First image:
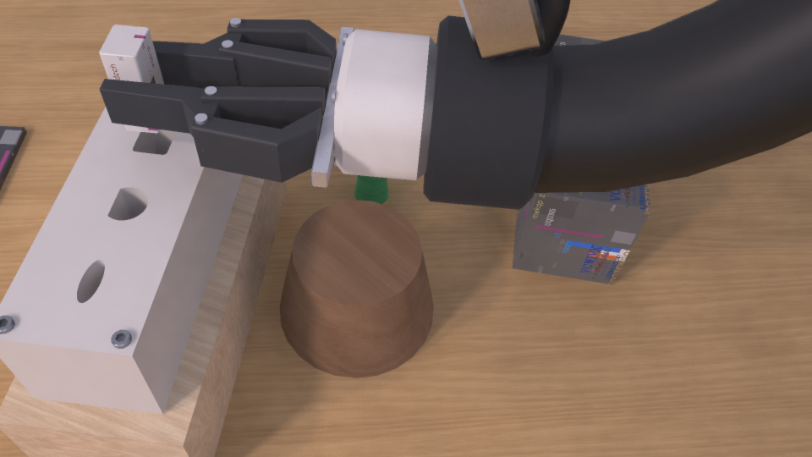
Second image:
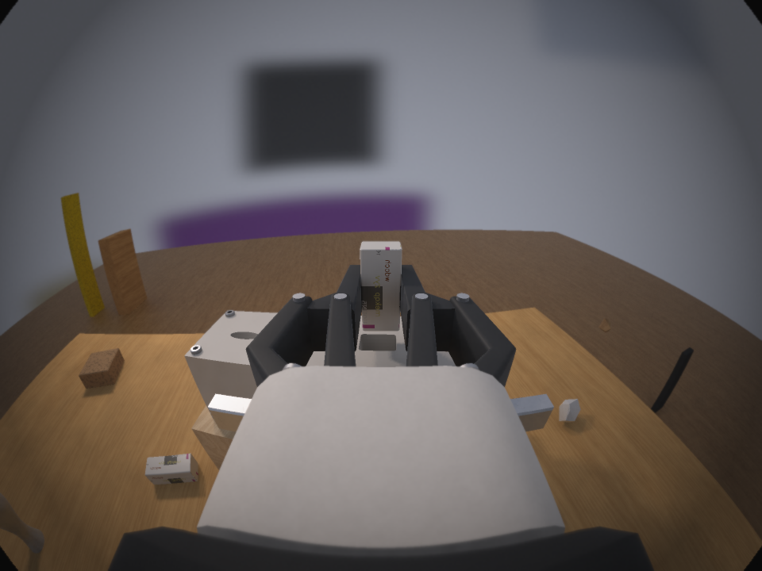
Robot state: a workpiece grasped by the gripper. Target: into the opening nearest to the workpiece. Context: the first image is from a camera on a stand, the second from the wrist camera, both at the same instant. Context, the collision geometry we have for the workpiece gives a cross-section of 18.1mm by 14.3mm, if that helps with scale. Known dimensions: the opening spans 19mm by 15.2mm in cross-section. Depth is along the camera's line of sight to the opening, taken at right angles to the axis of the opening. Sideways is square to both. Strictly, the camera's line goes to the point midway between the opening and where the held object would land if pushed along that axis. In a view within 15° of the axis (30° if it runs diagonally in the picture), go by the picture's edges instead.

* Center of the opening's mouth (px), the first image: (155, 137)
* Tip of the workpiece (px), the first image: (148, 117)
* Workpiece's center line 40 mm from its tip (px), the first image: (124, 41)
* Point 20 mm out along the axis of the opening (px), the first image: (145, 103)
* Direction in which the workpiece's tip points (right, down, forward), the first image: [-0.06, 0.61, 0.79]
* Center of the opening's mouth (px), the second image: (377, 342)
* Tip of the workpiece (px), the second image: (381, 323)
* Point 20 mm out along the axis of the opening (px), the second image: (377, 308)
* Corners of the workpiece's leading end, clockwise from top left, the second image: (363, 316), (398, 316), (399, 331), (362, 331)
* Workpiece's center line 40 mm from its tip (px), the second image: (381, 246)
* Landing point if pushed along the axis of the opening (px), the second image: (381, 340)
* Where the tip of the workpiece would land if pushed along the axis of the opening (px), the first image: (154, 134)
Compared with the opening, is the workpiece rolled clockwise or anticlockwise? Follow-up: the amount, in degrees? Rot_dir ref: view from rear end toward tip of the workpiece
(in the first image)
Anticlockwise, 1.9 deg
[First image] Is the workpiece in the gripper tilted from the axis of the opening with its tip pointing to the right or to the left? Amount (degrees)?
0.0 deg
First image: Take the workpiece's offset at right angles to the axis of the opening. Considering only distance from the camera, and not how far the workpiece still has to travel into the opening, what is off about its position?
It is too far from the camera
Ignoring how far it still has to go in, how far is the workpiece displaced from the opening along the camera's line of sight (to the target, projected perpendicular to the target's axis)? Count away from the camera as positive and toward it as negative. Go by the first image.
+1.9 mm
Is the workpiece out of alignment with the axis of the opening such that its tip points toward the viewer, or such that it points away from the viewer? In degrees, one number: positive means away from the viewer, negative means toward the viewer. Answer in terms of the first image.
0.0
